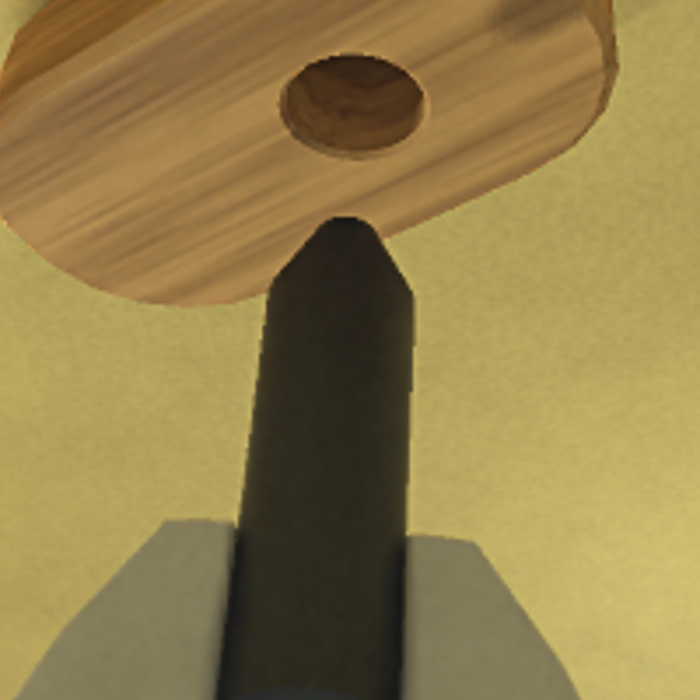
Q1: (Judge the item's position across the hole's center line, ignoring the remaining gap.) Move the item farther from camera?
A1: No
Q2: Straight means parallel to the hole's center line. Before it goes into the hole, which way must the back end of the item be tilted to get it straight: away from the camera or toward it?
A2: The back end must be tilted 3° away from the camera.
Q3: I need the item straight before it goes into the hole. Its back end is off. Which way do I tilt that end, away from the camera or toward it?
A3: Away from the camera.
